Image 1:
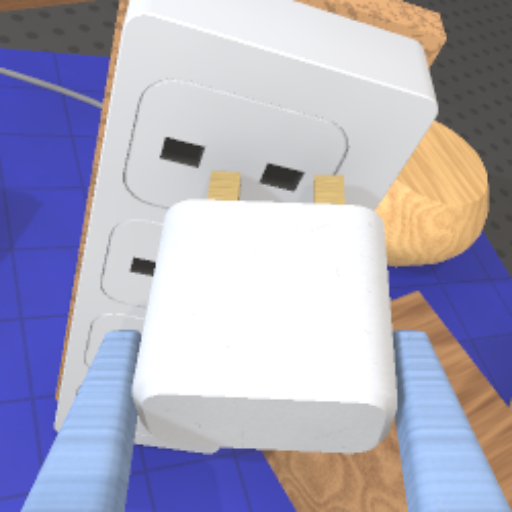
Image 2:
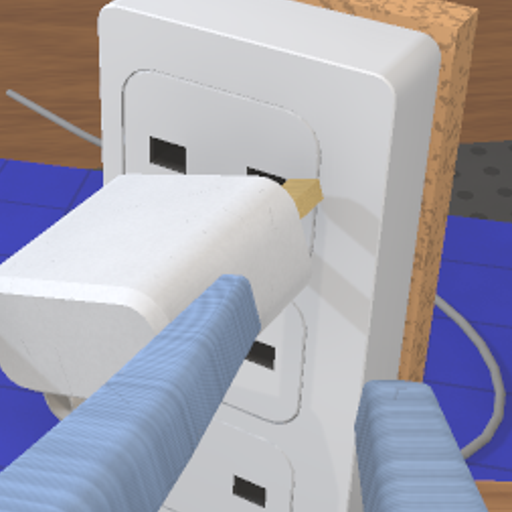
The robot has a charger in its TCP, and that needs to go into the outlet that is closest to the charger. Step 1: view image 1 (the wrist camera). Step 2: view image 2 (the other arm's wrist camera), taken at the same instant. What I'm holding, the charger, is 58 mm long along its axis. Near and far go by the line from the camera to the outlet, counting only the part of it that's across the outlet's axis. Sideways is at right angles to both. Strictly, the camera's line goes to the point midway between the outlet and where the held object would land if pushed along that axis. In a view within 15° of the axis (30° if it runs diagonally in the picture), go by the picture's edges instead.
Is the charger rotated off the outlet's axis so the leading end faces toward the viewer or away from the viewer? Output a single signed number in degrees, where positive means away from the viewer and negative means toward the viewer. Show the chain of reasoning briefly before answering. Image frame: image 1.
Leading end at x=277, y=178
50 mm back along its center line: x=265, y=383
If it were straight, that would be at x=279, y=381
The difference has a component of 2.5 px away from the viewer
At about 2.94 px/mm, that's 2.5 / 2.94 = 0.9 mm
Its rear end leans asin(0.9 / 50) = 1° that way, so its leading end points toward the viewer
Answer: -1
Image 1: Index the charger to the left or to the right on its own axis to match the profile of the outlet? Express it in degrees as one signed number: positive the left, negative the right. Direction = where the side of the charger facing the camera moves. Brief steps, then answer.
Across its leading end, its midline runs from x=212, y=176 to x=343, y=180
Matched to the outlet, that would run from x=214, y=160 to x=337, y=195
So it's rolled about 18° to the left
Answer: -18
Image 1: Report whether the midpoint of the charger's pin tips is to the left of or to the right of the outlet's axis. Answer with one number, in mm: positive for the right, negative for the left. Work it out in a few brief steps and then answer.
Leading end at x=277, y=178, outlet at x=232, y=165
Gap along the axis ≈ 0.8 mm
Pushed straight in, it lands at x=277, y=176
Its miss has a component of 44.6 px to the right
Scale that way ≈ 4.65 px/mm
Offset = 44.6 / 4.65 = 9.6 mm
Answer: 9.6
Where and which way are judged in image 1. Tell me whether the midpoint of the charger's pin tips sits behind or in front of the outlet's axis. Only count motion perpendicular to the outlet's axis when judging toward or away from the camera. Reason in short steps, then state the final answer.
Image 1: leading end at x=277, y=178, outlet at x=232, y=165
Image 2: leading end at x=258, y=186, outlet at x=215, y=170
Let g be the gap along the axis, d the offset away from image 1's camera, and s the offset to the right in image 1
s ≈ 9.6 mm
In image 1 it looks 2.2 mm out along the axis: 0.67 g + 0.74 d - 0.04 s = 2.2
In image 2 it looks 7.5 mm across the axis (down is positive): 0.84 d + 0.55 s = 7.5
Solving: g = 0.9 mm, d = 2.6 mm
Answer: Behind
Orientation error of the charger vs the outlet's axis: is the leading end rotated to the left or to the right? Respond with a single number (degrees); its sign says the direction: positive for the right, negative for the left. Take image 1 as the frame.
3
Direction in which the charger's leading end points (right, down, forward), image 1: [0.05, -0.80, 0.60]
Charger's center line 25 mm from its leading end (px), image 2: x=184, y=250
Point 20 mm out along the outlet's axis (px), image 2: x=159, y=217
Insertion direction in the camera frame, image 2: [0.55, -0.49, 0.67]
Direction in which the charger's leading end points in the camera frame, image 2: [0.58, -0.51, 0.64]
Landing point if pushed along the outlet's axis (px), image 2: x=260, y=184
